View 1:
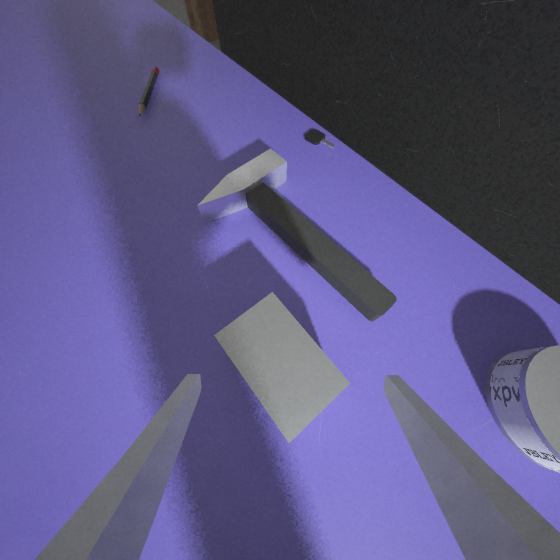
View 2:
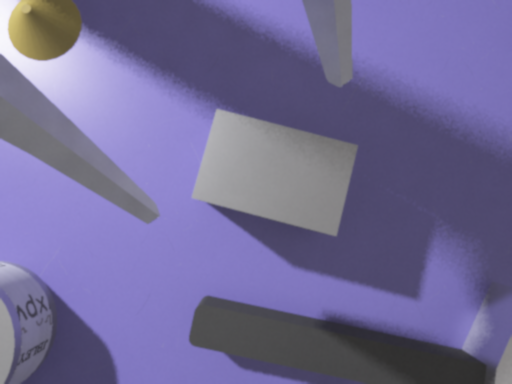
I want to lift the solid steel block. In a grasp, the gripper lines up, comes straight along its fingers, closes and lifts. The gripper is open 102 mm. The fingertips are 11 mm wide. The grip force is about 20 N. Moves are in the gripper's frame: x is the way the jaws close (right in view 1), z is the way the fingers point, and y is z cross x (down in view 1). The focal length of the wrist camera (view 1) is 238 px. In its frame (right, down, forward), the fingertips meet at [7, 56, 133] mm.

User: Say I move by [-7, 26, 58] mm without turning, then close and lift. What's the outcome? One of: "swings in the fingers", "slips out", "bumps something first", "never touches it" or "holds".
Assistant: swings in the fingers
